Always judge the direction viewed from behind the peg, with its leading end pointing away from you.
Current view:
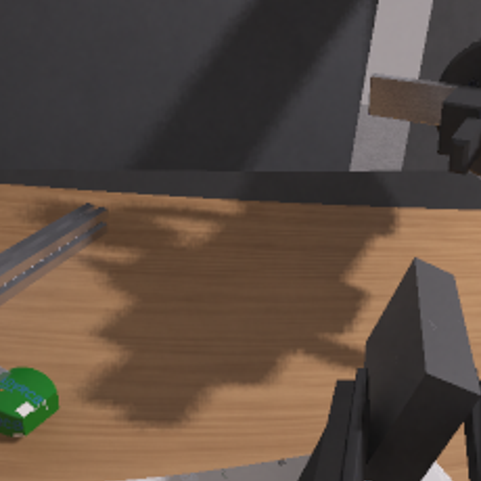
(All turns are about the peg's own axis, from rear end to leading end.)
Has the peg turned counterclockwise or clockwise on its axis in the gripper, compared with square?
Clockwise
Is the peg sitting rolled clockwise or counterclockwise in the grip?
Clockwise
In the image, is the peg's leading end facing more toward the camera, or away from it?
Away
